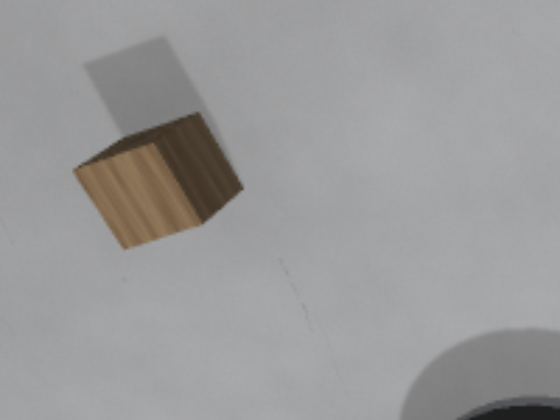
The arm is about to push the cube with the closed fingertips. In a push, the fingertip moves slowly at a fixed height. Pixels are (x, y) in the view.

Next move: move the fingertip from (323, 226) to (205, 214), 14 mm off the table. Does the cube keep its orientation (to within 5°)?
No.
